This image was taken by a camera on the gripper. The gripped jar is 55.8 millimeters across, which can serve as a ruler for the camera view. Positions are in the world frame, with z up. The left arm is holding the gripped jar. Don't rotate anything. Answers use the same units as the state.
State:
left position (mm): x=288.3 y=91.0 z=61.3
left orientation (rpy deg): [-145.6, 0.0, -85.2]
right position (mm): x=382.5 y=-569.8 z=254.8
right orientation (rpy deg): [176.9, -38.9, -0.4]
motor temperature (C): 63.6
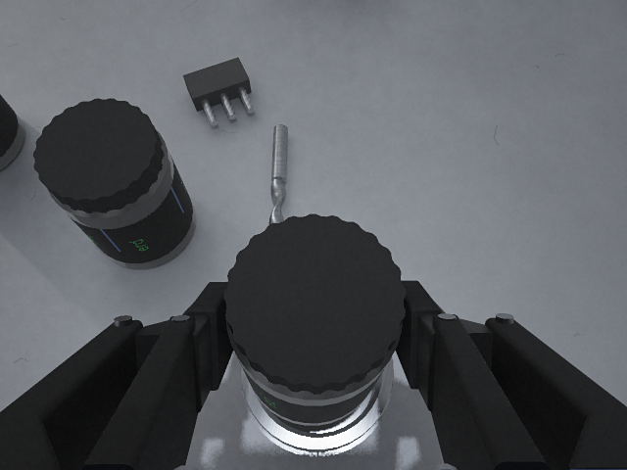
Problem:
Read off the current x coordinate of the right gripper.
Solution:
382.5 mm
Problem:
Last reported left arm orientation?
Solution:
[-145.6, 0.0, -85.2]
